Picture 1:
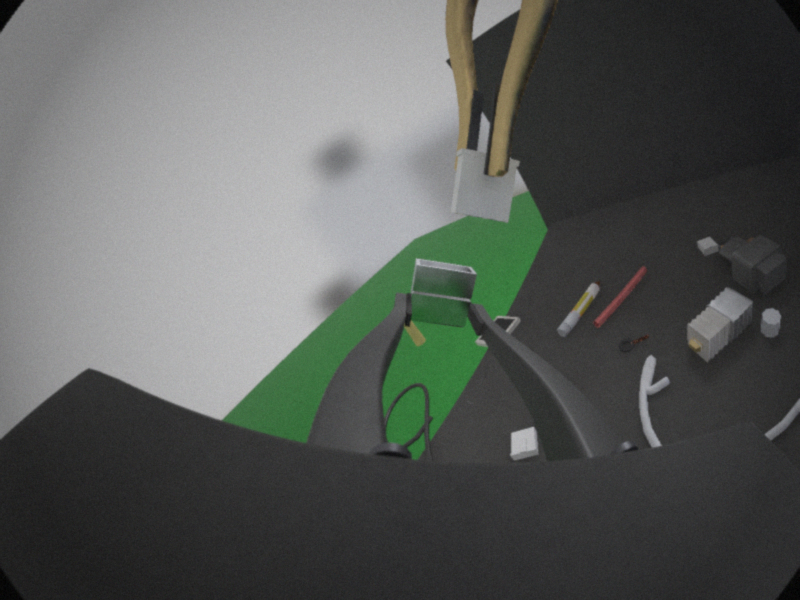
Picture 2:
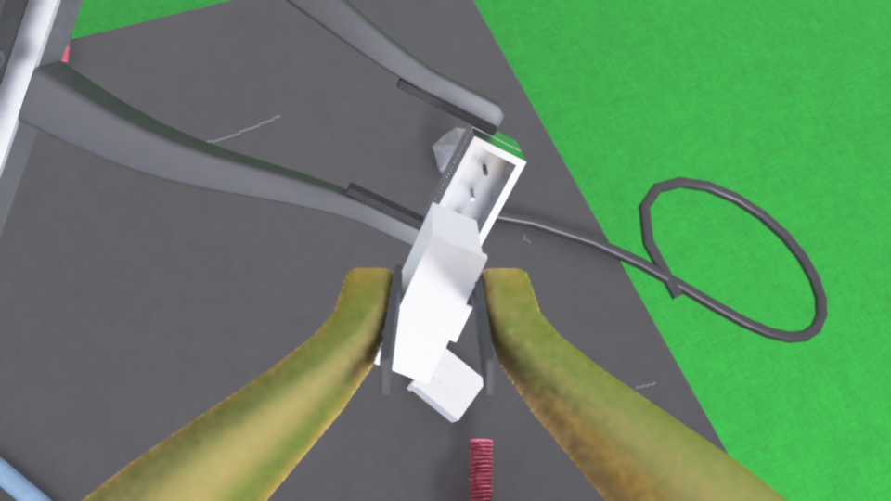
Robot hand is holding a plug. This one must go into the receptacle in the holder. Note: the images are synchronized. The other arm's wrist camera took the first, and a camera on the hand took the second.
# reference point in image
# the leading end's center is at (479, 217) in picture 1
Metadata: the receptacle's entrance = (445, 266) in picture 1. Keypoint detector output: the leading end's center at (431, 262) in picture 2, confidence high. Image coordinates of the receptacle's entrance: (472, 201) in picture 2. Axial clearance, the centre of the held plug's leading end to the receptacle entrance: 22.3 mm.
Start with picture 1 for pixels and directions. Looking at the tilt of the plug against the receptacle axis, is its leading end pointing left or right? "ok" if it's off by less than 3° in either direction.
ok
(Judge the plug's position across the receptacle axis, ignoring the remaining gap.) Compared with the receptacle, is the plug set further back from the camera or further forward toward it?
Further forward
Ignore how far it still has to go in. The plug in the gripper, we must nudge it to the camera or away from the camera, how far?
Away from the camera, 3 mm.
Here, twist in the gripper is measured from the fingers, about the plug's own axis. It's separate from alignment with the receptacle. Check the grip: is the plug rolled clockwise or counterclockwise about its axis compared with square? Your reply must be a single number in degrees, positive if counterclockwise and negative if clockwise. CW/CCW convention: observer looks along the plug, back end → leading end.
-23
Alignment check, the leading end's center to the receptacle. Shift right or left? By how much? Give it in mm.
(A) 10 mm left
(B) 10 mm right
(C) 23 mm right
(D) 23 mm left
A
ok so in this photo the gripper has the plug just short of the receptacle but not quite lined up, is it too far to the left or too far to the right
too far to the right
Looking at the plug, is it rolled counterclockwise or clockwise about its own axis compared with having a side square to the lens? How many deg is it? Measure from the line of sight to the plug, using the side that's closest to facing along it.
17° counterclockwise
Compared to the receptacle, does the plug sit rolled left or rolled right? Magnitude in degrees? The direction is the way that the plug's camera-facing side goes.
3° right
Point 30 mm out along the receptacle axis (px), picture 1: (458, 193)
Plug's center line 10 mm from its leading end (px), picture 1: (483, 191)
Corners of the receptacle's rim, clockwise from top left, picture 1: (419, 259), (468, 267), (472, 272), (420, 264)
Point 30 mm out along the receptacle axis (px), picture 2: (478, 245)
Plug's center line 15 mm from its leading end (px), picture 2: (430, 291)
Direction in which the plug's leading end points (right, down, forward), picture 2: [-0.01, -0.29, 0.96]
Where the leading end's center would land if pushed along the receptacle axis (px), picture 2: (432, 228)
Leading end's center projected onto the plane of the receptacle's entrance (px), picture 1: (468, 272)
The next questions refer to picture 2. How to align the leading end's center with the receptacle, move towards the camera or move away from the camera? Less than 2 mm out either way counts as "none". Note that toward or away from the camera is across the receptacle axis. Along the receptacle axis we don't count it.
Towards
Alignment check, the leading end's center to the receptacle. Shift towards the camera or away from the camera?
Towards
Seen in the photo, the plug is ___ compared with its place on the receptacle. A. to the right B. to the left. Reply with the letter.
B
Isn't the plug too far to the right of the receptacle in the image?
No
